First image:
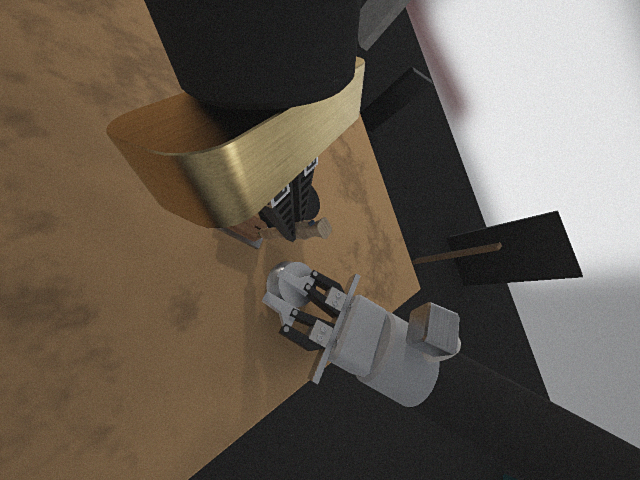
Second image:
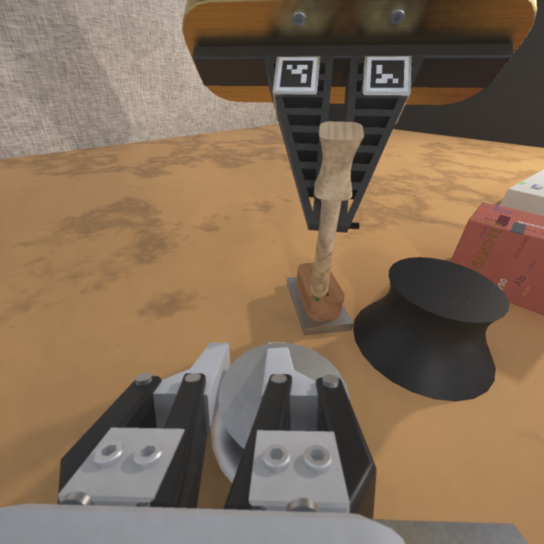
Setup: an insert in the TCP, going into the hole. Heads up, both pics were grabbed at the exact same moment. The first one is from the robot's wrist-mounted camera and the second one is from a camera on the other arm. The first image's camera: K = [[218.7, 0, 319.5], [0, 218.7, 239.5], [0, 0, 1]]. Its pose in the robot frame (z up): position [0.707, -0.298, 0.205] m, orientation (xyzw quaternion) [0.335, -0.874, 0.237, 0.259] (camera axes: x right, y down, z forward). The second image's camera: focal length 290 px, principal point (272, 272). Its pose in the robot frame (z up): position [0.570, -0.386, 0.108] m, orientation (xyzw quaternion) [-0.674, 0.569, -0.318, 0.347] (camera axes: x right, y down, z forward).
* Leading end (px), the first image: (260, 234)
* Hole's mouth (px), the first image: (257, 227)
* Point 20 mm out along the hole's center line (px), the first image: (266, 221)
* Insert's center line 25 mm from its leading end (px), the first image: (276, 233)
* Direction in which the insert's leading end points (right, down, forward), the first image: [-0.74, 0.04, 0.67]
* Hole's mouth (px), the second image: (325, 291)
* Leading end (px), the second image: (318, 296)
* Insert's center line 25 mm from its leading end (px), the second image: (323, 261)
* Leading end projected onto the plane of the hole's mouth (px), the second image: (317, 297)
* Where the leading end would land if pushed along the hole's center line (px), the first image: (259, 234)
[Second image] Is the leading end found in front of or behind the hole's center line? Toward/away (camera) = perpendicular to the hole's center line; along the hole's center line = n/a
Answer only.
In front
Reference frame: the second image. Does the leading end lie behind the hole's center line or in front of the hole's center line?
In front
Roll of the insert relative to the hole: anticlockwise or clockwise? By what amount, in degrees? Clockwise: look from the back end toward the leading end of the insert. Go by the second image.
Can't tell exactly from this view: somewhere between 37 degrees clockwise and 3 degrees clockwise. A closer look or another angle would help.
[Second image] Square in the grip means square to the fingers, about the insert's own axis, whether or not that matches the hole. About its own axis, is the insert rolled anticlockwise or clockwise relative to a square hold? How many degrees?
Hard to tell from this view: somewhere between 30 degrees clockwise and 5 degrees anticlockwise. I'd look again from closer, or from another side.
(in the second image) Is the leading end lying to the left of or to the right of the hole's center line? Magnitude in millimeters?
3.2 mm left
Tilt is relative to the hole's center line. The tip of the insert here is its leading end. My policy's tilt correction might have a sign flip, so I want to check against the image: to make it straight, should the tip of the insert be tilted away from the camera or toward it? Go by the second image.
The tip should be tilted toward the camera.
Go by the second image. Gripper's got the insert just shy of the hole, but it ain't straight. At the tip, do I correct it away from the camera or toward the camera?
Toward
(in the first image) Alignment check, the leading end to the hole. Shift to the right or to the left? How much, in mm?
2.6 mm left
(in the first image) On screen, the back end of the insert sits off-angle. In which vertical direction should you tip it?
Up
